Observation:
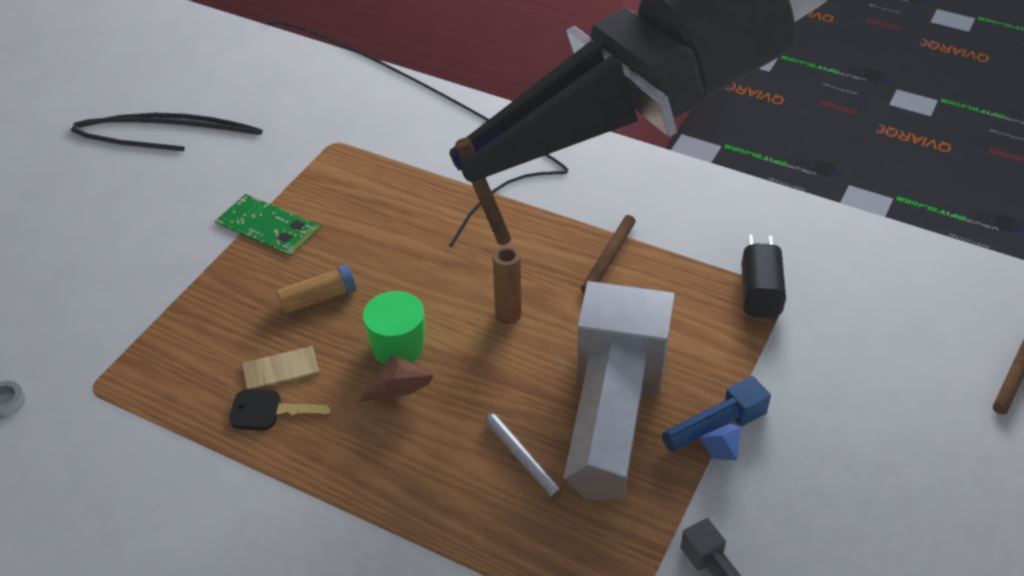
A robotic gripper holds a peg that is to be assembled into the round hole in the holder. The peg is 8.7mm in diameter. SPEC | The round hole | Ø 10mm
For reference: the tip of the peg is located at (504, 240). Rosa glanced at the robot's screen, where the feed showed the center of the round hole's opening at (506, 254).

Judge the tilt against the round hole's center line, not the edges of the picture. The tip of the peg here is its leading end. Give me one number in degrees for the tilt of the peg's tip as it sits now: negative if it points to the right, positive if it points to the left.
-17°
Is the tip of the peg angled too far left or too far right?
Too far right
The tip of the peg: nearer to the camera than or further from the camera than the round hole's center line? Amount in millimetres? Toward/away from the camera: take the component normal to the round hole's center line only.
Nearer, 0.4 mm
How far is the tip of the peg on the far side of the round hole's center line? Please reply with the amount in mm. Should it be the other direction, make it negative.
-0.4
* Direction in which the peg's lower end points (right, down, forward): [0.31, 0.70, 0.64]
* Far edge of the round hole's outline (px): (506, 249)
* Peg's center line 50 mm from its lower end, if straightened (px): (502, 175)
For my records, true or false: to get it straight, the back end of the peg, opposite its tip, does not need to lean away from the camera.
True
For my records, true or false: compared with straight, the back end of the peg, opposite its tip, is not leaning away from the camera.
False
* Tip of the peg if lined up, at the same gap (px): (506, 239)
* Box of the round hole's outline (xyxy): [498, 249, 514, 260]
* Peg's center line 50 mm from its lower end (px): (476, 175)
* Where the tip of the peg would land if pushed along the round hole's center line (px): (504, 255)
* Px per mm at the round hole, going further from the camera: 1.2
